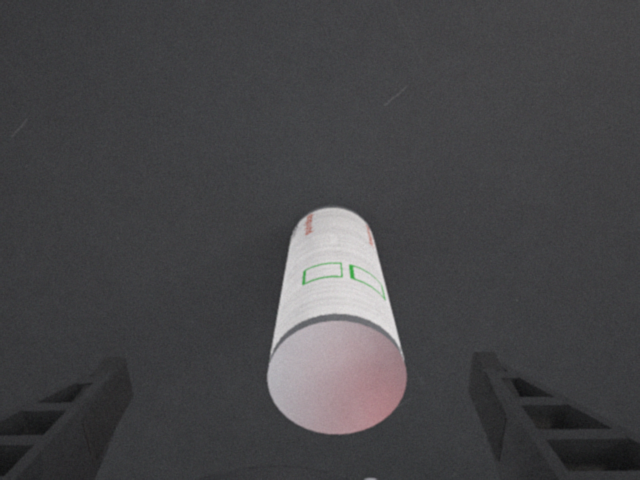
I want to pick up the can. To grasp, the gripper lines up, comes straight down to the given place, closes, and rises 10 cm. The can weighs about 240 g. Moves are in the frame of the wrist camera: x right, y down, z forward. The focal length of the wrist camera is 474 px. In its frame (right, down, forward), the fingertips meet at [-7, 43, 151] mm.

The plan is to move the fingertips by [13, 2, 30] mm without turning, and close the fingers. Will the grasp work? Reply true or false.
true

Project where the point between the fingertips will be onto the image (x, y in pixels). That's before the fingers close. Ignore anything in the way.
[336, 357]

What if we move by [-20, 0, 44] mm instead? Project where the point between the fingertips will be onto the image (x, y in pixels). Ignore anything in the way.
[256, 344]

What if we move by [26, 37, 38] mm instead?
[369, 441]

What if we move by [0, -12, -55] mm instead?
[287, 391]

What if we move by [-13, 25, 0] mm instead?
[258, 452]

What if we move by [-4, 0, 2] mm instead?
[286, 372]

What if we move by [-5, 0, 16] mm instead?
[286, 362]

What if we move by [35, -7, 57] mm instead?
[384, 321]
